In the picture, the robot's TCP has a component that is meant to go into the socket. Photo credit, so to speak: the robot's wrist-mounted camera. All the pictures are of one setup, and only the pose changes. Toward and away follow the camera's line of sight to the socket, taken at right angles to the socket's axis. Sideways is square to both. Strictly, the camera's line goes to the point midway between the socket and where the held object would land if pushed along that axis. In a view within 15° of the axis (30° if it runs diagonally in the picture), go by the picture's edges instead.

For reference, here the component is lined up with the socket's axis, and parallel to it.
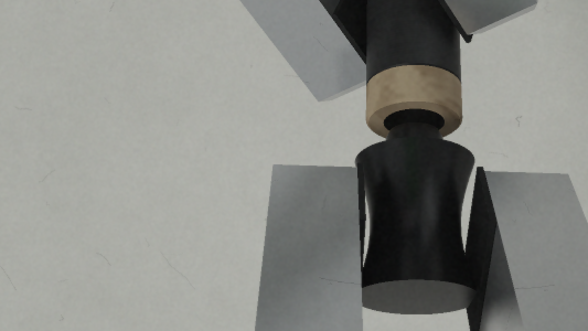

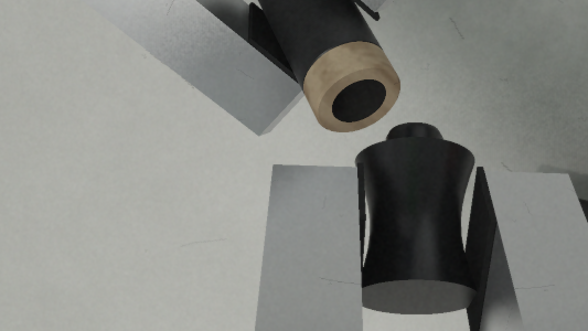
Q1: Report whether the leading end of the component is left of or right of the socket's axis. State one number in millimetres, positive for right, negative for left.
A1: 5.3
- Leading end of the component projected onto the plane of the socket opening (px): (386, 84)
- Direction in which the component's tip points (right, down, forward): [0.02, -0.93, 0.37]

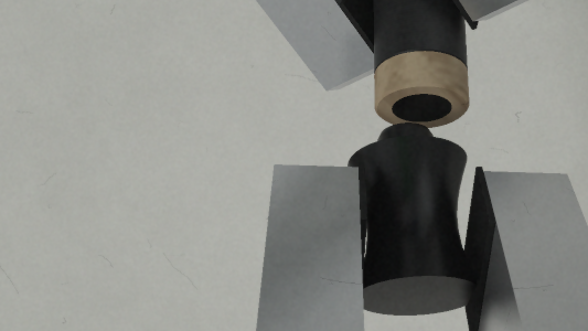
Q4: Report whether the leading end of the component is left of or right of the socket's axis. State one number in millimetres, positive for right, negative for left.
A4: -2.8
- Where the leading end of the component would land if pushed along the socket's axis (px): (404, 105)
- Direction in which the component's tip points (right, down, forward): [-0.04, -0.91, 0.41]

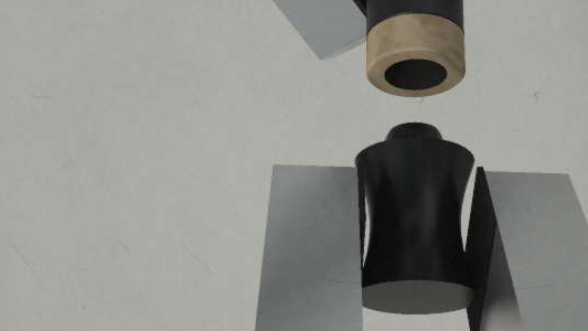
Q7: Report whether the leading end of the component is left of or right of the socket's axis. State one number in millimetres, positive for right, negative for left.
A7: -0.4
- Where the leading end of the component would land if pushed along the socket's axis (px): (413, 95)
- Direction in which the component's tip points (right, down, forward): [0.02, -0.93, 0.37]

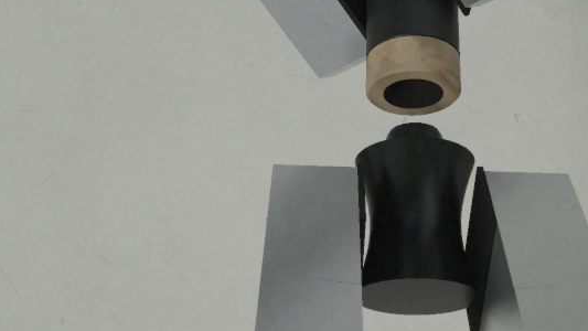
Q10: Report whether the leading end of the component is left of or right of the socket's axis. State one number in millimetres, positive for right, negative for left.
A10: 0.0
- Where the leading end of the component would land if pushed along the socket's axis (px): (413, 94)
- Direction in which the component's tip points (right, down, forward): [0.02, -0.92, 0.39]

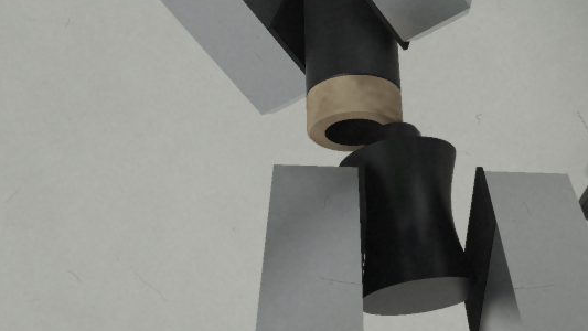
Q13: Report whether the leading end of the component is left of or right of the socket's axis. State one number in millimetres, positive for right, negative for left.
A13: 5.8
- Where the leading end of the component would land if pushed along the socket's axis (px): (391, 130)
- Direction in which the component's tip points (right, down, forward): [-0.13, -0.92, 0.37]
